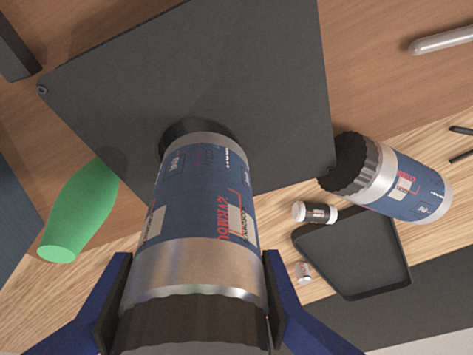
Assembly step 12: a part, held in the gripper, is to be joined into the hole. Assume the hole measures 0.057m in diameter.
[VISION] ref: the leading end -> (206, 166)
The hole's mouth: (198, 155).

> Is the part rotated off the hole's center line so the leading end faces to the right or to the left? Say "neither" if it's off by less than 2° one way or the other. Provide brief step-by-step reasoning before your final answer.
Leading end at (206, 166)
50 mm back along its center line: (201, 230)
If it were straight, that would be at (202, 230)
The difference has a component of 0.2 px to the left
At about 2.05 px/mm, that's 0.2 / 2.05 = 0.1 mm
Its tail end leans asin(0.1 / 50) = 0° that way
=> neither

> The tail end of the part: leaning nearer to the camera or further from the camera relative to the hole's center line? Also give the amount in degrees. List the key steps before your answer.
If it were straight, the part would be seen about 39° from end-on
It's seen about 39° from end-on
Its tail end leans 39 - 39 = 0°
=> 0°

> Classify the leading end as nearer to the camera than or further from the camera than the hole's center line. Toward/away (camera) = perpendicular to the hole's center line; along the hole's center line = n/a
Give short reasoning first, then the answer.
Leading end at (206, 166), hole at (198, 155)
Gap along the axis ≈ 17.3 mm
Pushed straight in, it lands at (207, 151)
Its miss has a component of 5.1 px nearer to the camera
Scale that way ≈ 1.15 px/mm
Offset = 5.1 / 1.15 = 4.4 mm
=> Nearer

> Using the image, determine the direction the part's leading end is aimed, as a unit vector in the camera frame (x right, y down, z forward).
[-0.05, -0.66, 0.75]

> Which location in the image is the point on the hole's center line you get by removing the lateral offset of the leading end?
(197, 171)

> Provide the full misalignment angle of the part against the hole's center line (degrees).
0°
